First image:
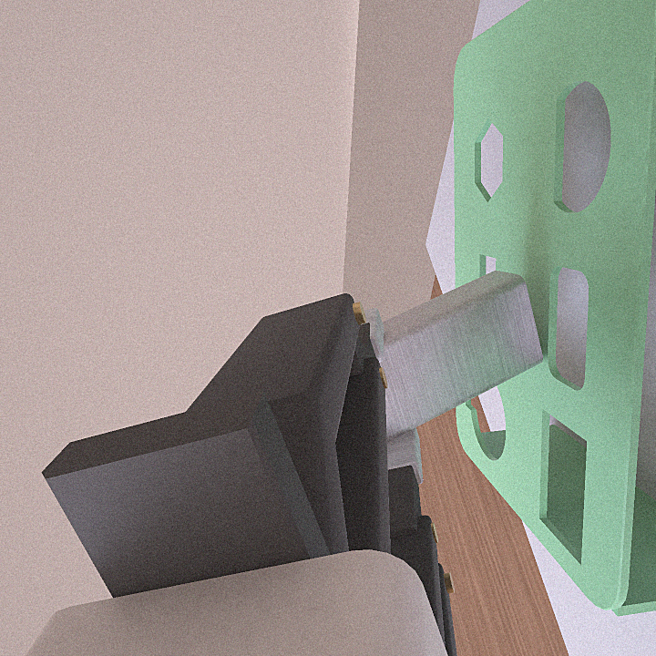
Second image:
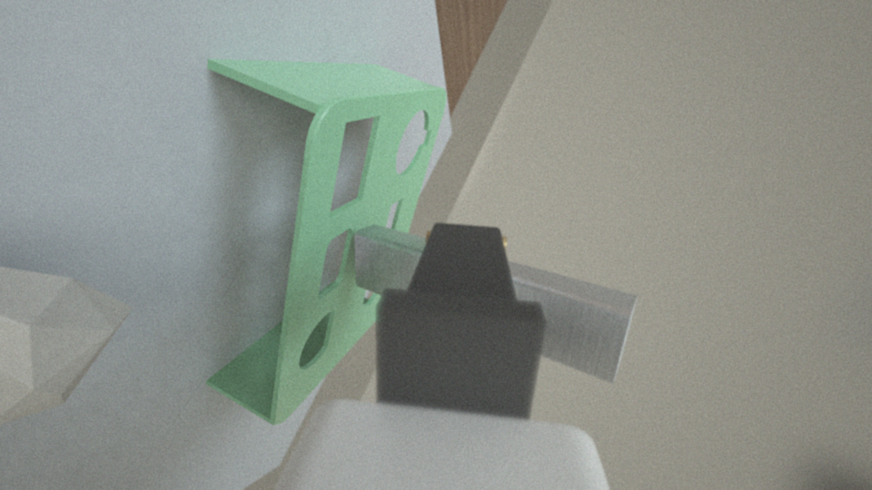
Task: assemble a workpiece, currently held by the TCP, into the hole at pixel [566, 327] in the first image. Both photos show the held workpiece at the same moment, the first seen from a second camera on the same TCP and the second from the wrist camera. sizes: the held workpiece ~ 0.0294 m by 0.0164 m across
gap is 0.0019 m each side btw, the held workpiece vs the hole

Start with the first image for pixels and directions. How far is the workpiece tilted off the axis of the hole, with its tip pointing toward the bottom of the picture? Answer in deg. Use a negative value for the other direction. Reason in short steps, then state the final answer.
Tip at (517, 316)
30 mm back along its center line: (434, 356)
If it were straight, that would be at (422, 325)
The difference has a component of 32.4 px toward the bottom of the picture
At about 3.36 px/mm, that's 32.4 / 3.36 = 9.6 mm
Its rear end leans asin(9.6 / 30) = 19° that way, so its tip points toward the top of the picture
Answer: -19
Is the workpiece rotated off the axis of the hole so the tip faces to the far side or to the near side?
far side
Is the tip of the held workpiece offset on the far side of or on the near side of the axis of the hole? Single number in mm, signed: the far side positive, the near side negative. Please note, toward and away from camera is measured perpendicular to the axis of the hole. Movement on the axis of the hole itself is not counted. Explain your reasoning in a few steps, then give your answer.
The first image: tip at (517, 316), hole at (566, 327)
The second image: tip at (366, 255), hole at (335, 264)
Let g be the gap along the axis, d the offset away from the first image's camera, and s the offset downward in the first image
s ≈ -4.5 mm
In the first image it looks 13.7 mm out along the axis: 0.88 g + 0.48 d + 0.01 s = 13.7
In the second image it looks -10.4 mm across the axis (down is positive): -0.8 d - 0.6 s = -10.4
Solving: g = 6.7 mm, d = 16.4 mm
Answer: 16.4
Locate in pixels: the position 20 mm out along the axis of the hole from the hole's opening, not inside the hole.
(498, 333)
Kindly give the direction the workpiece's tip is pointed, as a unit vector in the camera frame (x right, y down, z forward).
[0.89, -0.40, 0.24]
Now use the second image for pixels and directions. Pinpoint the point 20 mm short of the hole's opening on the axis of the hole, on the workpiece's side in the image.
(373, 283)
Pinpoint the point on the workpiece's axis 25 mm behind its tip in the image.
(408, 269)
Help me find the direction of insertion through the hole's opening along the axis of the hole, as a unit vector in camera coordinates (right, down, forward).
[-0.89, -0.41, 0.19]
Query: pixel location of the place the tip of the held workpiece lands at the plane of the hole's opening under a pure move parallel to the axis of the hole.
(355, 249)
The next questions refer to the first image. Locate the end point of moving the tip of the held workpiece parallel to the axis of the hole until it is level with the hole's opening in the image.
(537, 314)
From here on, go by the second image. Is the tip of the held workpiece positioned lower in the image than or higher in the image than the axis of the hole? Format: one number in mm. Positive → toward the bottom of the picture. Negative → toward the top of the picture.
-10.0
